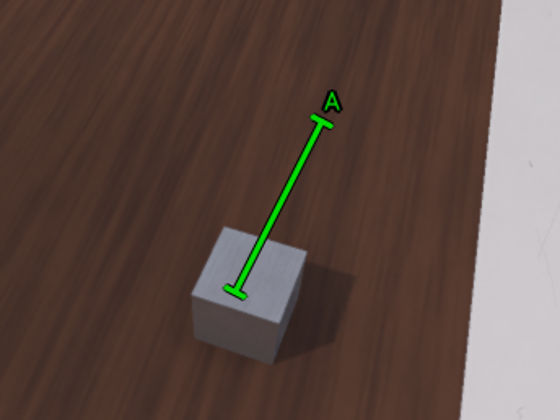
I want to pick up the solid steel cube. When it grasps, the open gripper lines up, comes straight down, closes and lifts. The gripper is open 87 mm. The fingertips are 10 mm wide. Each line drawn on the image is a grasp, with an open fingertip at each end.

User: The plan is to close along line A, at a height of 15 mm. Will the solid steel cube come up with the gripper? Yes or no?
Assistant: No
